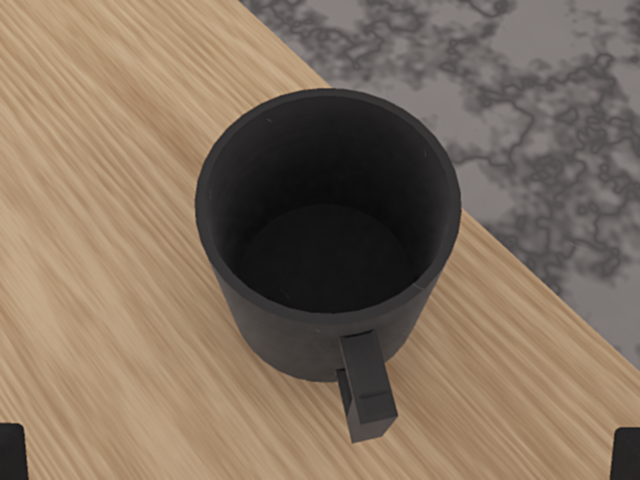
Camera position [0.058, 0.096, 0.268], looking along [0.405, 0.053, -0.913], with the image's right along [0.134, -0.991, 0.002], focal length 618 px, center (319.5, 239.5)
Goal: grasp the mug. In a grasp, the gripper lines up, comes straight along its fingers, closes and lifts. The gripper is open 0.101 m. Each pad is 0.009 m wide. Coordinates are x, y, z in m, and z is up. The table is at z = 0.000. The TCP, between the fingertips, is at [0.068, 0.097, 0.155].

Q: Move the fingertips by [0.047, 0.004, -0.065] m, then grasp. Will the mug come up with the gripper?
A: No

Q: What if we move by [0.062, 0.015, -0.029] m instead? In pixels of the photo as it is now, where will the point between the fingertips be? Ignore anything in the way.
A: [293, 205]

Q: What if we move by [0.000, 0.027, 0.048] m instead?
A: [66, 378]
